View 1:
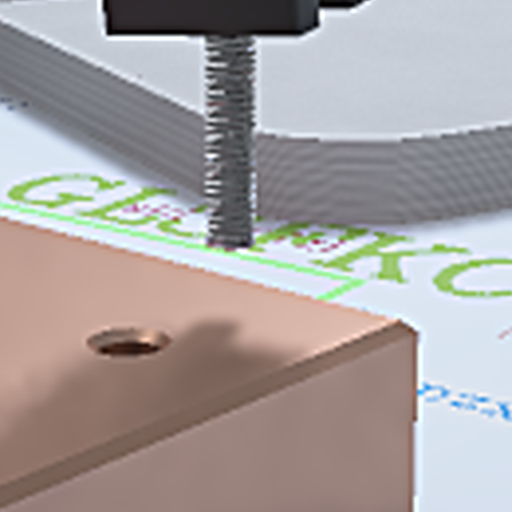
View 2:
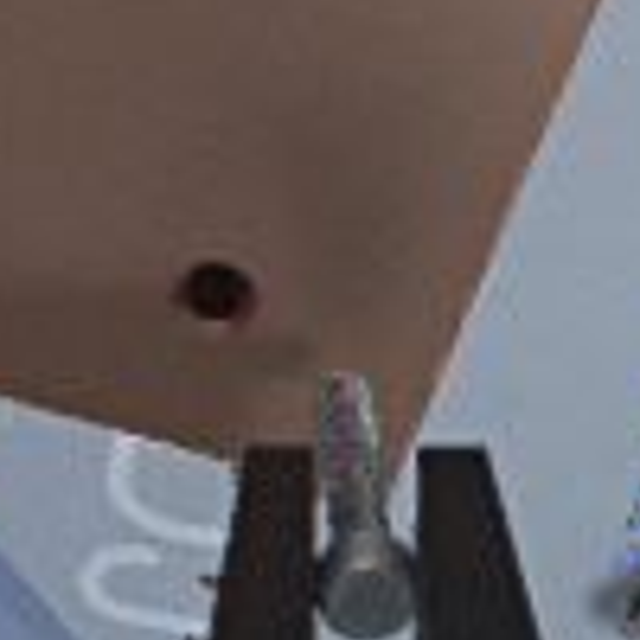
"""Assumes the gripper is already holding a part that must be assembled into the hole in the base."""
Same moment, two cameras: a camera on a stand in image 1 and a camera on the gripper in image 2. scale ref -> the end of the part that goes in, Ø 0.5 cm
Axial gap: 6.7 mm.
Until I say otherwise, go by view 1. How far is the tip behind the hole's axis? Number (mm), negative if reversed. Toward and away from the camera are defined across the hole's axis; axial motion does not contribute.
8
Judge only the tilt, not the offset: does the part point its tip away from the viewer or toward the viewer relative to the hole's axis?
Toward
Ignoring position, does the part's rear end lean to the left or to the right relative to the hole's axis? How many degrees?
Right, 1 degree
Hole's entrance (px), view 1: (128, 341)
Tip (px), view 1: (230, 245)
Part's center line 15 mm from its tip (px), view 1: (230, 87)
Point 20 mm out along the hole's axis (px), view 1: (120, 130)
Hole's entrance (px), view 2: (214, 298)
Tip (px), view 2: (340, 394)
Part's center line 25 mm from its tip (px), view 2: (364, 569)
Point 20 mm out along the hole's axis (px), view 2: (202, 424)
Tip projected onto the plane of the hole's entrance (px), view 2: (340, 353)
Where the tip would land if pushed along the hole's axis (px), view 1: (231, 312)
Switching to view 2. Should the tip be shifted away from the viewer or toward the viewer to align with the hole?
Toward
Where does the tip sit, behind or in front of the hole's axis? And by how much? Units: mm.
Behind, 5 mm
